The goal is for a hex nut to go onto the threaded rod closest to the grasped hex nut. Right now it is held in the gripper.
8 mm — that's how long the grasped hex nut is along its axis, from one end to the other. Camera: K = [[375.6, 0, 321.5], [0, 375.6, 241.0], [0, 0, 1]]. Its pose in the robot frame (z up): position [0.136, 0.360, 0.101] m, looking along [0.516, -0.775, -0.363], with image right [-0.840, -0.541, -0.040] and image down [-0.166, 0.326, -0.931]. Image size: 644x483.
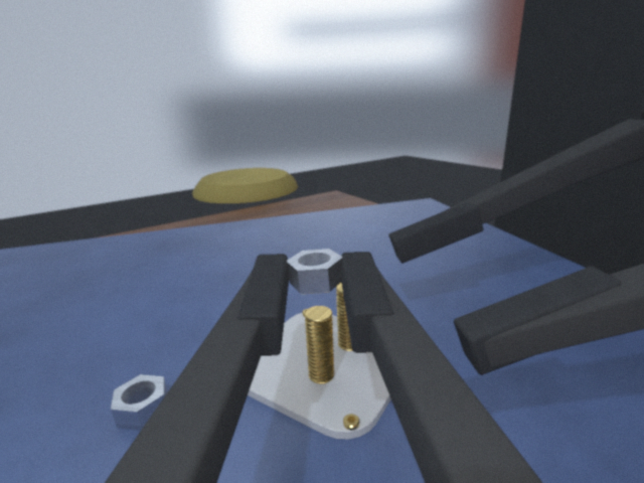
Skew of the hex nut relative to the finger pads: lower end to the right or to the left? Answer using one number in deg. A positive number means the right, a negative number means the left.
+5
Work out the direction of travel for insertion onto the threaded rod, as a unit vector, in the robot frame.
[0.00, 0.00, -1.00]
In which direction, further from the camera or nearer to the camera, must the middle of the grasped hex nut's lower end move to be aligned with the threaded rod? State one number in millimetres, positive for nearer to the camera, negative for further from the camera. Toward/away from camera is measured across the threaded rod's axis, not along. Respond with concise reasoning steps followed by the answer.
Lower end at (316, 282), threaded rod at (318, 312)
Gap along the axis ≈ 11.8 mm
Pushed straight on, it lands at (318, 312)
Its miss has a component of 0.0 px nearer to the camera
Scale that way ≈ 1.56 px/mm
Offset = 0.0 / 1.56 = 0.0 mm
Answer: 0.0
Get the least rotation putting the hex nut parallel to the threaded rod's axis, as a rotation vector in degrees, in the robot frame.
[1, -3, 0]
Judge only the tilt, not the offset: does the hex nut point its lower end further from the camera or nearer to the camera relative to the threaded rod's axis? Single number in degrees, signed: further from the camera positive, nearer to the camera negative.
-1
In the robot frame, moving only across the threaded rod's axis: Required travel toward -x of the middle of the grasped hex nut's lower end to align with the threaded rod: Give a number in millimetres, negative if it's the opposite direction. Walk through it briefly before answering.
Move to the right ≈ 0.0 mm, along [-0.82, -0.57, 0.00]
Move further from the camera ≈ 0.0 mm, along [0.57, -0.82, 0.00]
x: 0.0 × -0.82 + 0.0 × 0.57 = 0.0 mm
Answer: 0.0
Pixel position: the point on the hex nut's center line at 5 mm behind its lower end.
(315, 268)
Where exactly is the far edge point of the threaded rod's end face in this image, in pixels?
(318, 305)
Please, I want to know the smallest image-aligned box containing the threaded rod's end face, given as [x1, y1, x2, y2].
[304, 305, 332, 320]
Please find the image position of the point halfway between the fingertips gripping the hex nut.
(314, 269)
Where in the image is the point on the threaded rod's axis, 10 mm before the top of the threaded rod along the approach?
(317, 287)
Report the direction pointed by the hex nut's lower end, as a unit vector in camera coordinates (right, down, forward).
[0.10, 0.93, 0.35]
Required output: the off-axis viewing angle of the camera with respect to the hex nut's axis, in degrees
63
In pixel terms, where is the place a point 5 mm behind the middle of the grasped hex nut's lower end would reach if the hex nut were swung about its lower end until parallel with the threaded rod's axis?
(316, 268)
